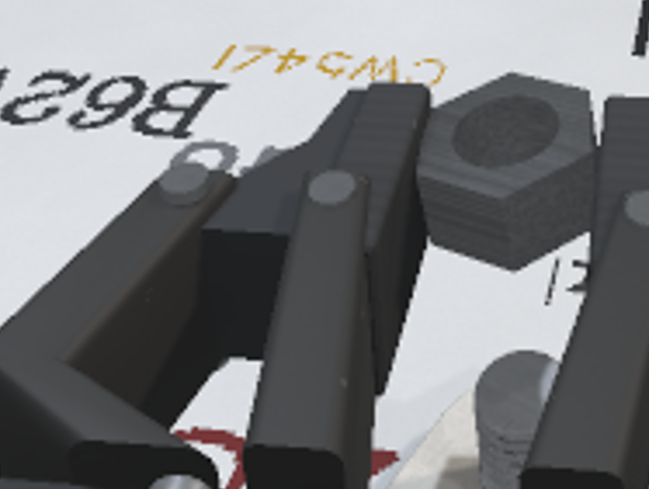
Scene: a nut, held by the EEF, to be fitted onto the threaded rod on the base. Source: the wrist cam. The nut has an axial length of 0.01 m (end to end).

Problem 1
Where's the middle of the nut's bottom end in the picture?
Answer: (519, 201)

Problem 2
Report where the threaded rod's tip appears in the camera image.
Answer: (522, 389)

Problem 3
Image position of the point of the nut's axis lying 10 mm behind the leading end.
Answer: (506, 131)

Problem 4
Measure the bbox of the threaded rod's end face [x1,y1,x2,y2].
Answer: [473, 348, 570, 433]

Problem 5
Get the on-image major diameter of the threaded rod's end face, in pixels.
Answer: 98 px

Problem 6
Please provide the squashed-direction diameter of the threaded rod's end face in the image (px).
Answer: 83 px

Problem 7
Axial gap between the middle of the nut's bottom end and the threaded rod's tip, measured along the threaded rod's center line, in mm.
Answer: 22.8 mm

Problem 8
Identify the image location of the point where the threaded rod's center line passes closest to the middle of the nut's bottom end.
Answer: (512, 239)

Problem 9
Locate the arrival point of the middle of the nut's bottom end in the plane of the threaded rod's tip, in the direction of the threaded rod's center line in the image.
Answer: (528, 347)

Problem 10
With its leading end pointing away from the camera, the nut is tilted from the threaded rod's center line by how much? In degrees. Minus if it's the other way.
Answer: -1

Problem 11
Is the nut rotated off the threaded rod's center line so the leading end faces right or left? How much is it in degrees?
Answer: Right, 6°

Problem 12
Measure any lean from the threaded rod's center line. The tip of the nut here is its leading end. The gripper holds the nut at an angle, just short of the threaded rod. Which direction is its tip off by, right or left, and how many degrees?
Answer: Right, 6 degrees

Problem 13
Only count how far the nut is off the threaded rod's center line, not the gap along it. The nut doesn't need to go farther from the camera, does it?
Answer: No, it doesn't.

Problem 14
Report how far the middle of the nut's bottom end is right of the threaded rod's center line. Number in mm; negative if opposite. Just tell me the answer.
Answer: 1.1

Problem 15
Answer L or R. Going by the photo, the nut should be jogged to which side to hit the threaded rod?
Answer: L
